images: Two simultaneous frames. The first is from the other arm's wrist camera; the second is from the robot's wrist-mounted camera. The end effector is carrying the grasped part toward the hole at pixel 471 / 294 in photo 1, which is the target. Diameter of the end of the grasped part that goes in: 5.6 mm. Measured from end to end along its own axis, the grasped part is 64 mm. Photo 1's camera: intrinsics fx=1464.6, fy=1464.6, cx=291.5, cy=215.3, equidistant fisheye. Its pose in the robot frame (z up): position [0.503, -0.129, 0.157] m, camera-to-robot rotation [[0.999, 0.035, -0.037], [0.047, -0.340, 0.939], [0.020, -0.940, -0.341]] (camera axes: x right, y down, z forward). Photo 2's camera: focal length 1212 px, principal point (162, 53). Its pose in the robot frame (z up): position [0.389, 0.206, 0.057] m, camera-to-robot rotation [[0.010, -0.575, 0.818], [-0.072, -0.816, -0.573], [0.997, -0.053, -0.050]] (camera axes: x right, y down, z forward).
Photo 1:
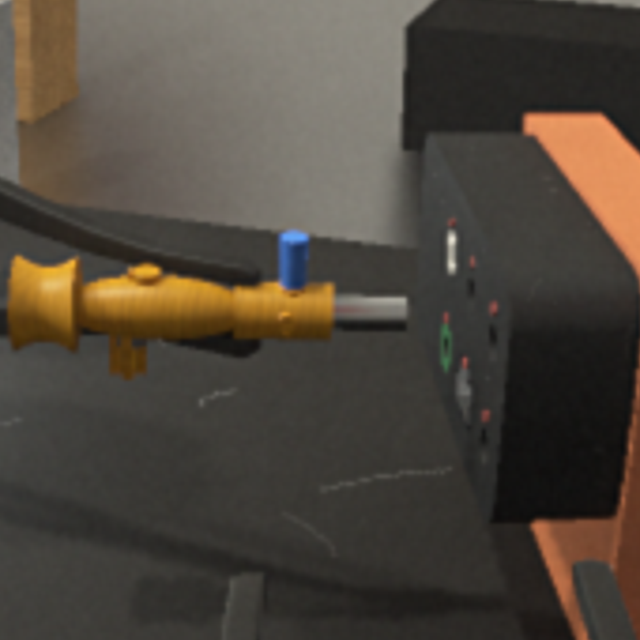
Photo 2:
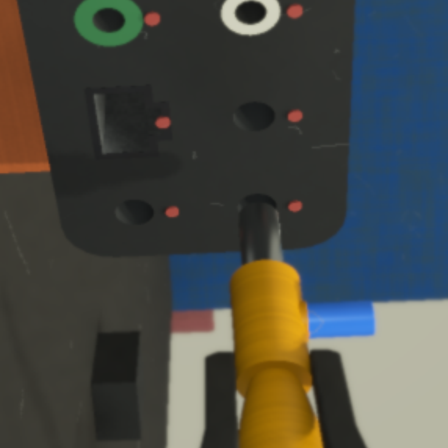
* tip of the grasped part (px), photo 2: (257, 215)
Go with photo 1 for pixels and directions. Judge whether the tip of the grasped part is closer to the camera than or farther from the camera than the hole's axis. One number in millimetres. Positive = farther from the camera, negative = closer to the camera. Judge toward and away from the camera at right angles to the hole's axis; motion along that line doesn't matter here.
-6.6
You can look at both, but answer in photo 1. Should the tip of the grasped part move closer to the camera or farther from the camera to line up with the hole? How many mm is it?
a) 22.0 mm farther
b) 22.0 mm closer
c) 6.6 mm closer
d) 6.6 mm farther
d
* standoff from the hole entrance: 12.2 mm
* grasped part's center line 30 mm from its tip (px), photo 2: (275, 398)
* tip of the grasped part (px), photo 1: (405, 314)
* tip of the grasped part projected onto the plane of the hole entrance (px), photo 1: (478, 313)
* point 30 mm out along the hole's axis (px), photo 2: (267, 286)
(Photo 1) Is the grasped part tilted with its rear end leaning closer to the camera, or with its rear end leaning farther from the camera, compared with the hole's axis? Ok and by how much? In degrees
farther, 2°
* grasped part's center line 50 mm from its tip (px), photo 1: (100, 306)
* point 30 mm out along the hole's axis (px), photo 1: (294, 296)
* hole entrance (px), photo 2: (254, 116)
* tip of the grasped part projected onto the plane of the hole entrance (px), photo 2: (253, 152)
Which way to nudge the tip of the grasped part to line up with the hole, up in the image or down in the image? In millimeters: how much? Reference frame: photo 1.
up, 3.2 mm
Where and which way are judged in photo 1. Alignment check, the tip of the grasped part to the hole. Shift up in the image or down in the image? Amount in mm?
up, 3.2 mm
